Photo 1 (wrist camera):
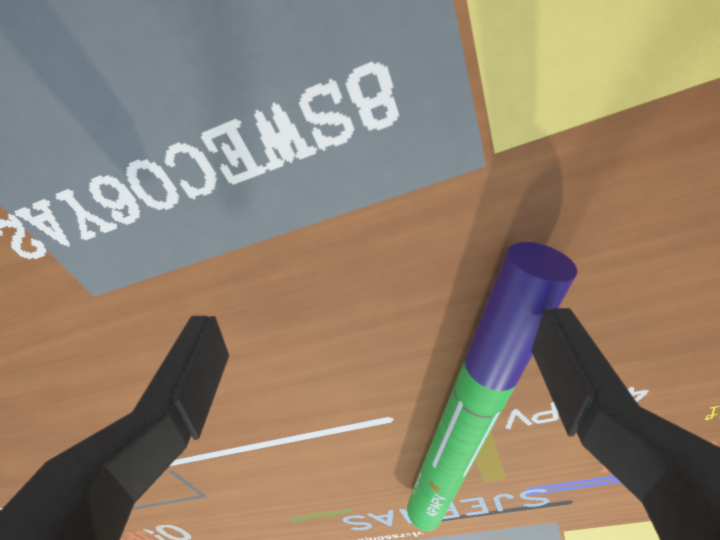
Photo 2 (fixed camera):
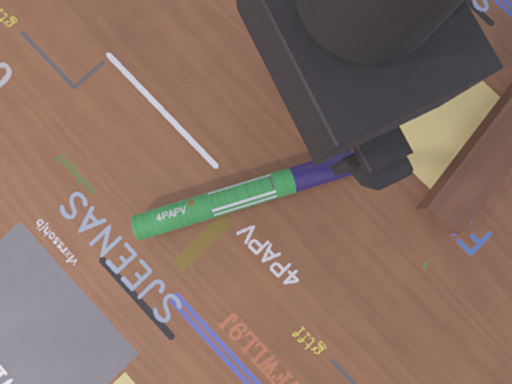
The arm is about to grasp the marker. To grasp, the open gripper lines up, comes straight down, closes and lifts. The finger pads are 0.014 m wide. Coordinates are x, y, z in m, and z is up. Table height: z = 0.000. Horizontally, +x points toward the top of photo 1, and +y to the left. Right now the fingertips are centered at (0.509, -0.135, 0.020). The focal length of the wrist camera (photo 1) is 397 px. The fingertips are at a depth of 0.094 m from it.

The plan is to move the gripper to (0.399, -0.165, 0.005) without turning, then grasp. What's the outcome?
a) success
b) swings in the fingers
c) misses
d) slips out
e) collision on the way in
a

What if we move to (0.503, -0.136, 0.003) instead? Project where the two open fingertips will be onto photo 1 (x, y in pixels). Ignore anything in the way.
(249, 308) and (514, 302)
